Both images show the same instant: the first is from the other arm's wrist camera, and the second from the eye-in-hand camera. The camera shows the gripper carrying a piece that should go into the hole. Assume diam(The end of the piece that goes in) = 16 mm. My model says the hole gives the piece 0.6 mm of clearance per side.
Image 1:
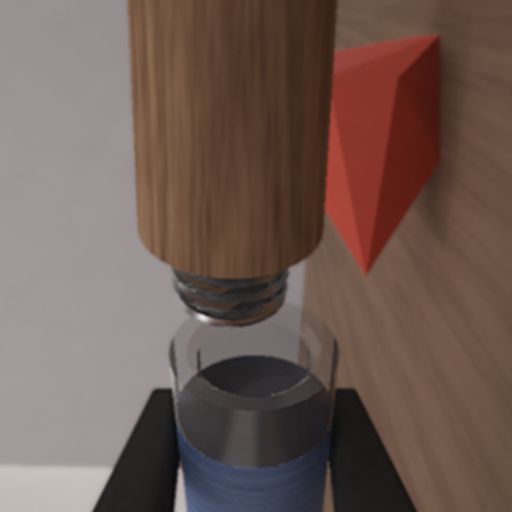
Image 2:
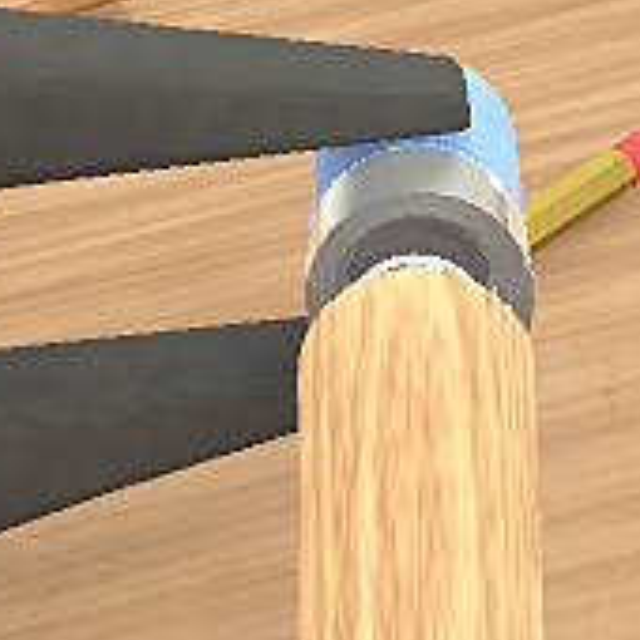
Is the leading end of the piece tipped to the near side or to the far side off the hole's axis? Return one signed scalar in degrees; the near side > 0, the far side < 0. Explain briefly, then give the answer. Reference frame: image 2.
If it were straight, the piece would be seen about 27° from end-on
It's seen about 29° from end-on
Its rear end leans 29 - 27 = 2° to the far side, so its leading end points to the near side
So: 2
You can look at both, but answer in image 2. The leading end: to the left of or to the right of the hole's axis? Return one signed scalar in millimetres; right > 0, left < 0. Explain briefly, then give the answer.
Leading end at (415, 321), hole at (419, 302)
Gap along the axis ≈ 10.3 mm
Pushed straight in, it lands at (414, 275)
Its miss has a component of 4.4 px left
Scale that way ≈ 9.14 px/mm
Offset = 4.4 / 9.14 = 0.5 mm
So: -0.5
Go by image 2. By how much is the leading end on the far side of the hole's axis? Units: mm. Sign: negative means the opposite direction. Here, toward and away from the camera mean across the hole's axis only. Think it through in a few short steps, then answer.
Image 2: leading end at (415, 321), hole at (419, 302)
Image 1: leading end at (230, 294), hole at (253, 349)
Let g be the gap along the axis, d the offset away from image 2's camera, and s the offset to the right in image 2
s ≈ -0.5 mm
In image 2 it looks 1.8 mm out along the axis: 0.45 g + 0.89 d = 1.8
In image 1 it looks 7.6 mm out along the axis: 0.75 g - 0.06 d + 0.66 s = 7.6
Solving: g = 10.3 mm, d = -3.2 mm
So: -3.2
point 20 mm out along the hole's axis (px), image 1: (253, 232)
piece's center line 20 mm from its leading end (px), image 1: (231, 159)
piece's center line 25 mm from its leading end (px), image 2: (418, 455)
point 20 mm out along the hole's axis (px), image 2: (421, 395)
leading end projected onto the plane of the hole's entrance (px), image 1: (232, 350)
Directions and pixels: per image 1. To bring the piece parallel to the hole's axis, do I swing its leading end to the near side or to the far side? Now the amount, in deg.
0°
